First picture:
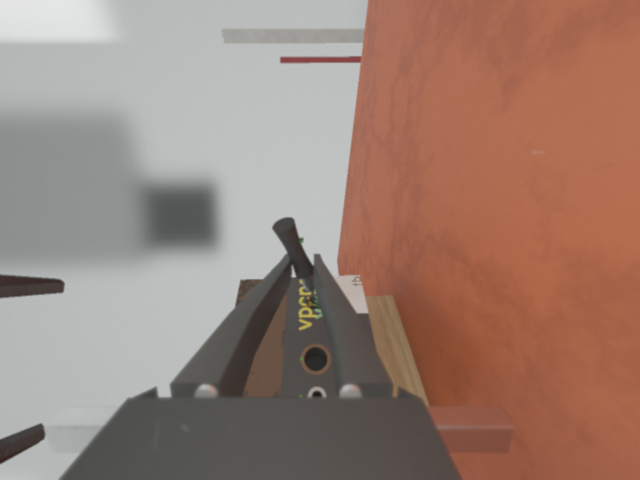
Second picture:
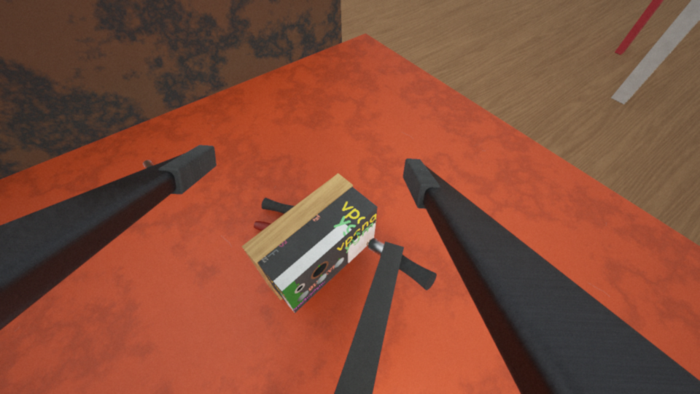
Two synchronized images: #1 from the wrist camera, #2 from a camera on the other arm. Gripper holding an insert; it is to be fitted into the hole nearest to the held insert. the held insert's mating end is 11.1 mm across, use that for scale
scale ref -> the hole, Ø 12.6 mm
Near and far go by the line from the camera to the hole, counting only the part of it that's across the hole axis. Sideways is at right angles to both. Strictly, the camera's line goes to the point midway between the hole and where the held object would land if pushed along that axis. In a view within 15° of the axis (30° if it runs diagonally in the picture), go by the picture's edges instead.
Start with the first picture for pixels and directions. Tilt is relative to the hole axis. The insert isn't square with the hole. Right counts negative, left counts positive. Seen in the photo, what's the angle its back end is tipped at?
16°

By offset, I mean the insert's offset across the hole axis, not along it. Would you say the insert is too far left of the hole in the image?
Yes

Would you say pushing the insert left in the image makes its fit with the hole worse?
Yes

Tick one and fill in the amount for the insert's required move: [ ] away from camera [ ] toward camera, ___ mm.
Toward camera, 5.0 mm

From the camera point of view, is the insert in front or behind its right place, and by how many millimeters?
Behind, 5.0 mm

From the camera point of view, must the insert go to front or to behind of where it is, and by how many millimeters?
To front, 5.0 mm
